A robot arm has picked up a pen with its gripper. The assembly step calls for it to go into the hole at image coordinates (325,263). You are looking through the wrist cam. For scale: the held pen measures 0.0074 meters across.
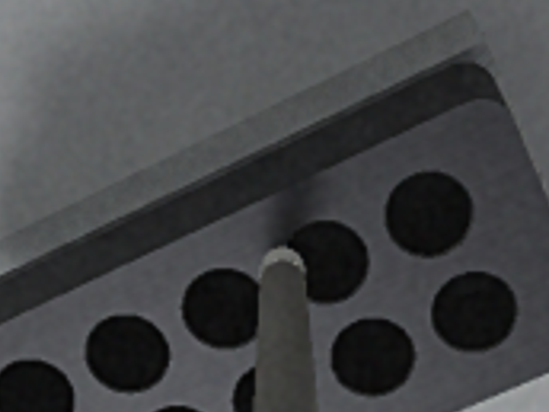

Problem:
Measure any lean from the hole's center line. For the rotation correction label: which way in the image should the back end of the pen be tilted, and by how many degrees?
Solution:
Left, 2°

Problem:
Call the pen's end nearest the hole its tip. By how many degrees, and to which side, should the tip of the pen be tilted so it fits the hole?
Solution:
2° to the right

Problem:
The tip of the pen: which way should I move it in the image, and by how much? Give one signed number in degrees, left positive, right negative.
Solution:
-2°

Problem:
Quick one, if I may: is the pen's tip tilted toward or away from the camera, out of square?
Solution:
Away

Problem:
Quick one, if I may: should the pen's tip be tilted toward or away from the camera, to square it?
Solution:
Toward

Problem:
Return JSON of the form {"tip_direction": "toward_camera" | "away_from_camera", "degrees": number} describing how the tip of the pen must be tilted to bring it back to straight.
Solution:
{"tip_direction": "toward_camera", "degrees": 8}

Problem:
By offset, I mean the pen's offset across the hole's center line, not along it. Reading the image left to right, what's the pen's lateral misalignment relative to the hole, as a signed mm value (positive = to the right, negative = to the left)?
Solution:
-7.3 mm

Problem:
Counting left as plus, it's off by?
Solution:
7.3 mm
